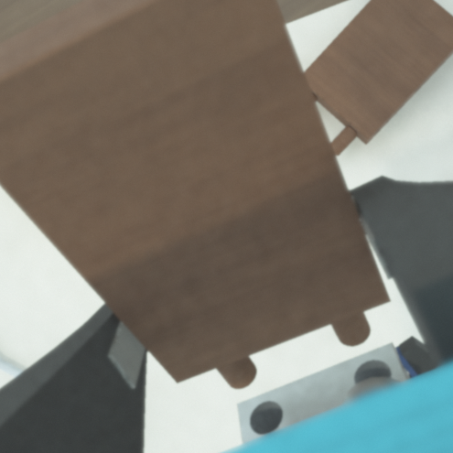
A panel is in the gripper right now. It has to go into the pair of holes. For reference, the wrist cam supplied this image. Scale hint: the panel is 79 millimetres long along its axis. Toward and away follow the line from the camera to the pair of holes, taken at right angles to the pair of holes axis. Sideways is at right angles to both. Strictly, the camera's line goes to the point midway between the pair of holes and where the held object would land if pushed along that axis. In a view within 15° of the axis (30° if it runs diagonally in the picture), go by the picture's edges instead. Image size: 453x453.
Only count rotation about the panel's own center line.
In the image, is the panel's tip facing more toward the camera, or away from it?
Away
